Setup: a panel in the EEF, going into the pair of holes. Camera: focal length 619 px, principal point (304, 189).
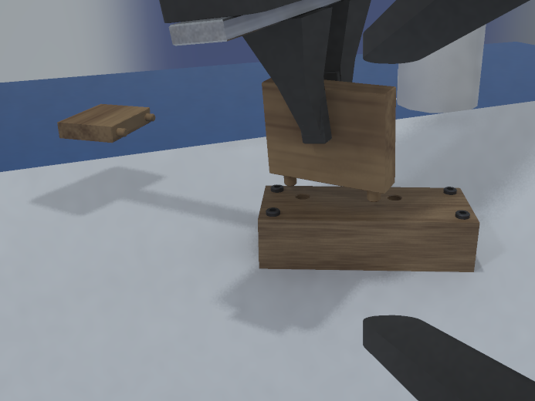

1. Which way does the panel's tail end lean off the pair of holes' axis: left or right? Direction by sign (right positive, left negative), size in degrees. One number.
-3
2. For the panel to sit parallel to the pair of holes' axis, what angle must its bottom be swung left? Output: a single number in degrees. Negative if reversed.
3
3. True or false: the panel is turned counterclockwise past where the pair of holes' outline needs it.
False
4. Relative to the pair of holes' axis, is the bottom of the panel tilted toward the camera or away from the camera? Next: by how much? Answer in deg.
4 degrees away
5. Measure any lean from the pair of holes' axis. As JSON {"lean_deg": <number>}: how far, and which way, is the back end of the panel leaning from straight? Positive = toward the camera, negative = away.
{"lean_deg": 4}
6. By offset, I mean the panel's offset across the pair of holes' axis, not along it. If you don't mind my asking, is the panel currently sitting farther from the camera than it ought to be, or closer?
closer
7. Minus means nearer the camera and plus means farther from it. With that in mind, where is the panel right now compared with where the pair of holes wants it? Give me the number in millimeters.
-3 mm
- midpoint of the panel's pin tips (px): (330, 191)
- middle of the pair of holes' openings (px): (348, 196)
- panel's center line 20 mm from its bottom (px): (329, 147)
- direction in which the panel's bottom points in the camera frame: [0.05, 0.90, 0.44]
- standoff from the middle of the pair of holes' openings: 3 mm
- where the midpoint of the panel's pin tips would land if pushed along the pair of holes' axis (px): (330, 198)
